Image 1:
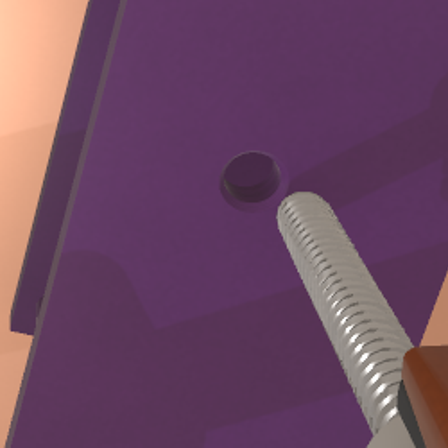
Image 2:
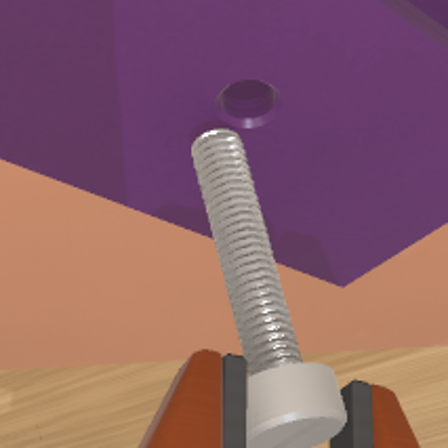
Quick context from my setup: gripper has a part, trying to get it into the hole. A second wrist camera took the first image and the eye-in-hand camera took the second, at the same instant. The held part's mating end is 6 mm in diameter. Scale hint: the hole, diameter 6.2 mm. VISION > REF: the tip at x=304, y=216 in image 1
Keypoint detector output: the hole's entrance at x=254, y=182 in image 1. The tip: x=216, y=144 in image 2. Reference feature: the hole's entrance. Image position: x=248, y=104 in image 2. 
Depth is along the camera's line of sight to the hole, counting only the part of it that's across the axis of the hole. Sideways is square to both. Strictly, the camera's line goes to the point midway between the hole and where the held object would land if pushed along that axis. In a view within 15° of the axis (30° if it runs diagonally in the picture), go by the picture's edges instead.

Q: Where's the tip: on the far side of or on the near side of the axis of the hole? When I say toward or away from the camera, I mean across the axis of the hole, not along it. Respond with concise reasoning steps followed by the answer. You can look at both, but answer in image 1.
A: Image 1: tip at x=304, y=216, hole at x=254, y=182
Image 2: tip at x=216, y=144, hole at x=248, y=104
Let g be the gap along the axis, d the offset away from image 1's camera, and s the offset to the right in image 1
s ≈ 3.3 mm
In image 1 it looks 4.6 mm out along the axis: 0.62 g + 0.78 d - 0.02 s = 4.6
In image 2 it looks 3.9 mm out along the axis: 0.75 g - 0.06 d + 0.66 s = 3.9
Solving: g = 2.6 mm, d = 3.9 mm
So: far side

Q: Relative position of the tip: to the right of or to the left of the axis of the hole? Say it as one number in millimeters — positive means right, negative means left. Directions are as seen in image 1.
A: +3.3

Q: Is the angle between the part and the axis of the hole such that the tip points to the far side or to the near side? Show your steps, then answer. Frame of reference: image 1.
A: If it were straight, the part would be seen about 41° from end-on
It's seen about 33° from end-on
Its rear end leans 41 - 33 = 8° to the near side, so its tip points to the far side
So: far side

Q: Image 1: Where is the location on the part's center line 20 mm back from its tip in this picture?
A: x=380, y=362

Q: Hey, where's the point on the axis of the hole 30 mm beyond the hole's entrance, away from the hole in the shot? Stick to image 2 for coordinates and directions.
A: x=273, y=345

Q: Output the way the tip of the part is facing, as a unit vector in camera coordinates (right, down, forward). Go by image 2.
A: [-0.24, -0.91, 0.33]

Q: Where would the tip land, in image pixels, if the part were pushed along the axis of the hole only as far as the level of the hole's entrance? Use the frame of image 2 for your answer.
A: x=214, y=126

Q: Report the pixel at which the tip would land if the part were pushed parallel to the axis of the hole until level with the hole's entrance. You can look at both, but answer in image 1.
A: x=295, y=199
